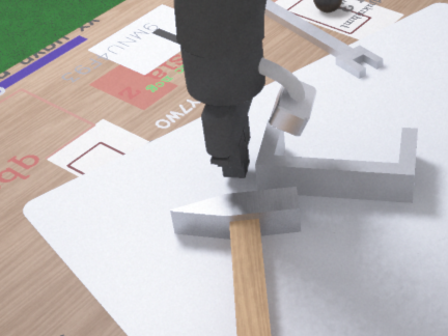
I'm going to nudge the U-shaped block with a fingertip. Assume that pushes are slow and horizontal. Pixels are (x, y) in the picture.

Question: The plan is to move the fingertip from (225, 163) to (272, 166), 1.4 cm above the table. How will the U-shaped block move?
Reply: It slides along with almost no turn.
